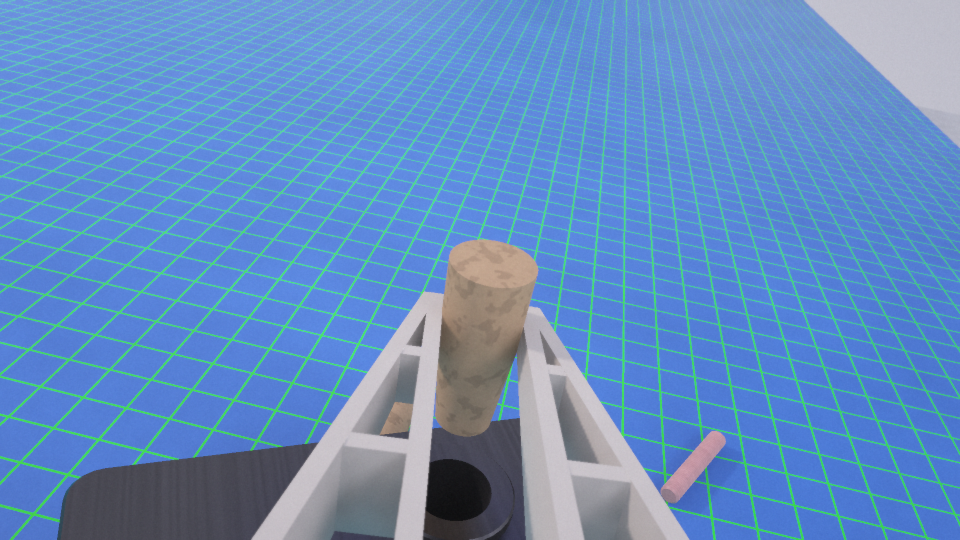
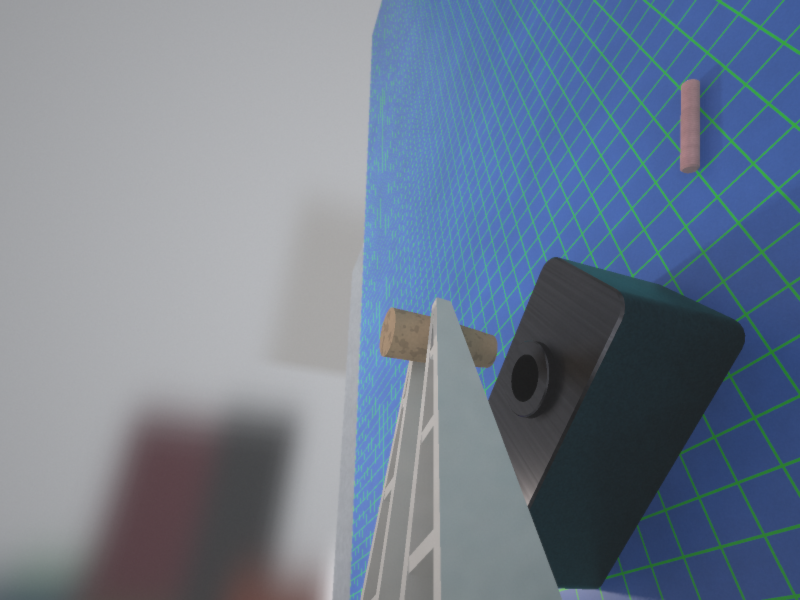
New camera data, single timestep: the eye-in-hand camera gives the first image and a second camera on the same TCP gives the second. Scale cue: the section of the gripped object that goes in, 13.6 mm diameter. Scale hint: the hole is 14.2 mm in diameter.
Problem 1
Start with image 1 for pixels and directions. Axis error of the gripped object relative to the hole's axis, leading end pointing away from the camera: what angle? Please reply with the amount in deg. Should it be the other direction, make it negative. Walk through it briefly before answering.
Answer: If it were straight, the gripped object would be seen about 48° from end-on
It's seen about 48° from end-on
Its back end leans 48 - 48 = 0°
So: 0

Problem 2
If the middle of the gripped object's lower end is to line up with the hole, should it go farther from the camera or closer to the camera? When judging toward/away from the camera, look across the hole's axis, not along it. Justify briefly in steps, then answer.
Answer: Image 1: leading end at (462, 416), hole at (452, 488)
Image 2: leading end at (489, 351), hole at (524, 377)
Let g be the gap along the axis, d the offset away from image 1's camera, and s the offset to the right in image 1
s ≈ -0.8 mm
In image 1 it looks 12.7 mm out along the axis: 0.67 g + 0.74 d = 12.7
In image 2 it looks -6.1 mm across the axis (down is positive): -0.79 d - 0.62 s = -6.1
Solving: g = 9.7 mm, d = 8.3 mm
So: closer
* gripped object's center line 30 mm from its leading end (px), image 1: (490, 278)
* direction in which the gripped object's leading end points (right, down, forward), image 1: [-0.16, 0.84, 0.52]
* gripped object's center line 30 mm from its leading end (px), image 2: (397, 333)
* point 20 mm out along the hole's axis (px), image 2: (463, 367)
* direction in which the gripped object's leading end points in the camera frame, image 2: [0.94, 0.20, 0.27]
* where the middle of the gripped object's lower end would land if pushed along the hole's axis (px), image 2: (516, 356)
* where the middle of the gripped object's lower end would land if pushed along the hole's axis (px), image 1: (455, 454)

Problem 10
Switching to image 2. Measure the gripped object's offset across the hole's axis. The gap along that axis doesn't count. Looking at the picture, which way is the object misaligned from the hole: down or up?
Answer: Up

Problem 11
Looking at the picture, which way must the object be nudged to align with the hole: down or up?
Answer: Down

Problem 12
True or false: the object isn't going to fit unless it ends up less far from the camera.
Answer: True

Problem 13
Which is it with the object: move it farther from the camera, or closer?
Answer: Move it closer to the camera, 5.9 mm.
